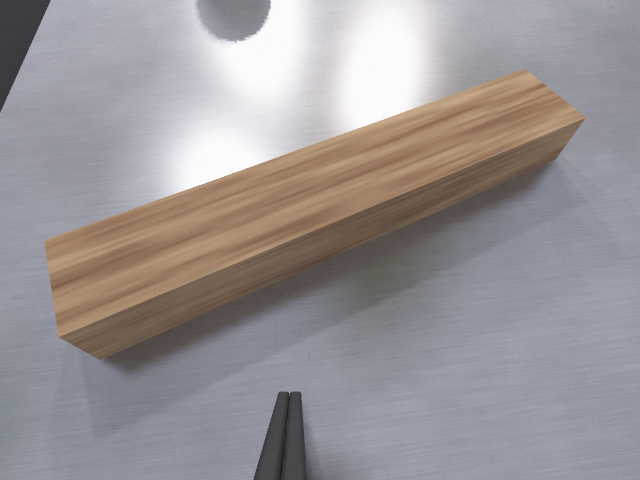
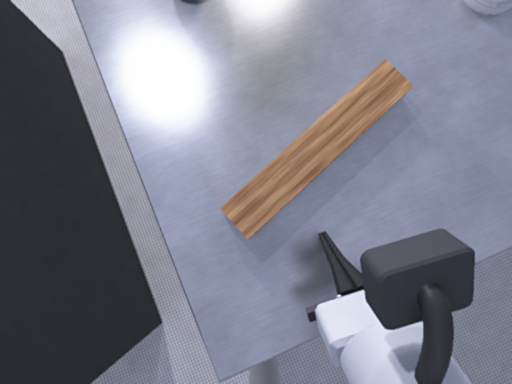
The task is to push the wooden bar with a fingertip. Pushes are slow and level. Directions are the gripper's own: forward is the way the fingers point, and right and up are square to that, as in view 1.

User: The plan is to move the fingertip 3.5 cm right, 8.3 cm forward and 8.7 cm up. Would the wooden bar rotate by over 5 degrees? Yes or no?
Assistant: No
